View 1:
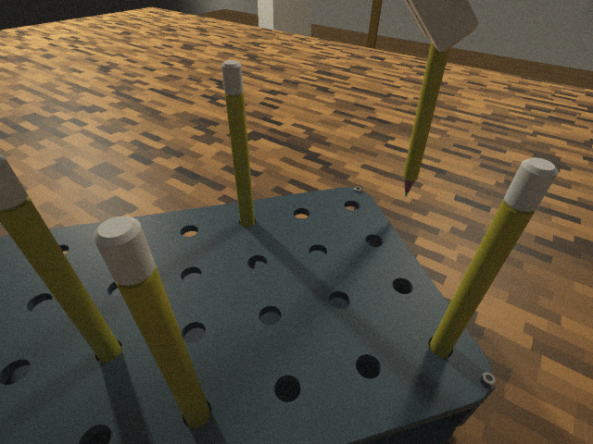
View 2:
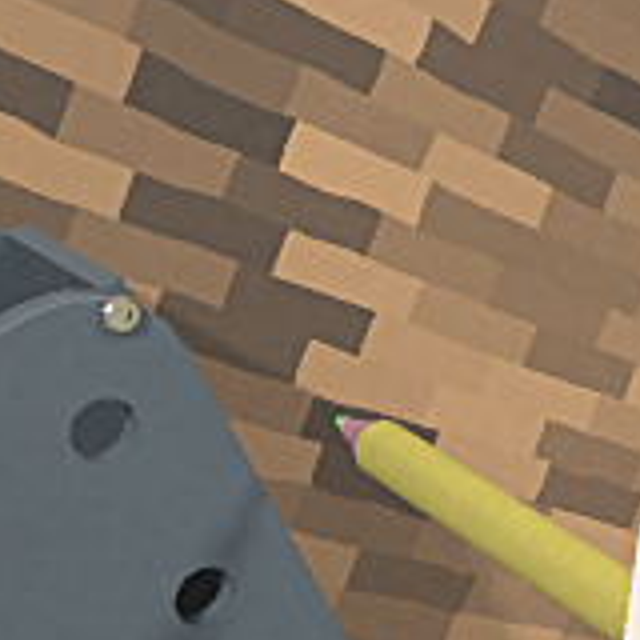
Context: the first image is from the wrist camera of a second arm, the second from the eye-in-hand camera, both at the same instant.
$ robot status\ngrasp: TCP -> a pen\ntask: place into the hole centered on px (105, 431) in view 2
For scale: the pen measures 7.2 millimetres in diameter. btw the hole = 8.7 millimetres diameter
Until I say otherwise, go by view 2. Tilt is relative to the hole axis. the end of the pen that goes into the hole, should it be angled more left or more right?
left
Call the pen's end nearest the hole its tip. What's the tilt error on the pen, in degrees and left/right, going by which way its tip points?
2° right
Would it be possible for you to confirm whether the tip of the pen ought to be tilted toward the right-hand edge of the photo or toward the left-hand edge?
It ought to be tilted toward the left-hand edge.
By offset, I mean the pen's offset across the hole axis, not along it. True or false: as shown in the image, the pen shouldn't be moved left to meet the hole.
False
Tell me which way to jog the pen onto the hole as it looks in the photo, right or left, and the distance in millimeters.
Left, 26.5 millimeters
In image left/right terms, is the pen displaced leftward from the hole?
No
